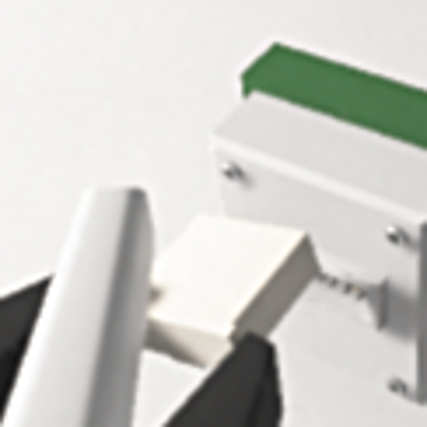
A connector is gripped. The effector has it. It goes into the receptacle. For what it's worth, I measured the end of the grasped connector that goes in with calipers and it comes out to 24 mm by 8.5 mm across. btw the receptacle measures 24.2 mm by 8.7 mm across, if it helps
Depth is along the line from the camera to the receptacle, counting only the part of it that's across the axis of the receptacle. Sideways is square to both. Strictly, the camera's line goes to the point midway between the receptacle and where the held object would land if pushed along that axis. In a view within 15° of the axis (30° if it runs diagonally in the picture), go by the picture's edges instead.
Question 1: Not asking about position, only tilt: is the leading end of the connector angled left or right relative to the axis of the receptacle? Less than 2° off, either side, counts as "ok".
ok
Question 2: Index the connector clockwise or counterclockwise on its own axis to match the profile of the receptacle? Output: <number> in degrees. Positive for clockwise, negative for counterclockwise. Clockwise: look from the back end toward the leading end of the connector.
16.3
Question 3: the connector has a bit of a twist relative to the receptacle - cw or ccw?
ccw
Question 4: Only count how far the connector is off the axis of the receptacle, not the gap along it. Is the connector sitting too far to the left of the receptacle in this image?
Yes
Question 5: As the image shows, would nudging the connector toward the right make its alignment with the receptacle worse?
No
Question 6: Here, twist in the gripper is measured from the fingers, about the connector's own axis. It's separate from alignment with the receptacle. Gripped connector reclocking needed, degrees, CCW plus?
-16.3°
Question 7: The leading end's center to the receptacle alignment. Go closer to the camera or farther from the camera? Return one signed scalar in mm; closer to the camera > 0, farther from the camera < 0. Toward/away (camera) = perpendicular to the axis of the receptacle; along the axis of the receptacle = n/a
-16
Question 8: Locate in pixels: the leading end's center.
[259, 241]
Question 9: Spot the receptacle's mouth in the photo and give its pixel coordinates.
[312, 282]
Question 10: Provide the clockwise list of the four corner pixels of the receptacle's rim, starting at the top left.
[257, 244], [367, 291], [368, 321], [261, 275]
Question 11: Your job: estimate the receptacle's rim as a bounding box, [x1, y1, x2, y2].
[257, 244, 368, 321]
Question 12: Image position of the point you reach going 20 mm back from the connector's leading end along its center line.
[190, 321]
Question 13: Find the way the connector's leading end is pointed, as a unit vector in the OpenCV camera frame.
[0.51, -0.59, 0.63]
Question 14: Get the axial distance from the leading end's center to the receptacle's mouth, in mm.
11 mm
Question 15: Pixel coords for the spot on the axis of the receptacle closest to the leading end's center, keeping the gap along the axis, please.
[282, 321]
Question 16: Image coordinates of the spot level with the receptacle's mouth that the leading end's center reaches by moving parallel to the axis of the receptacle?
[292, 203]
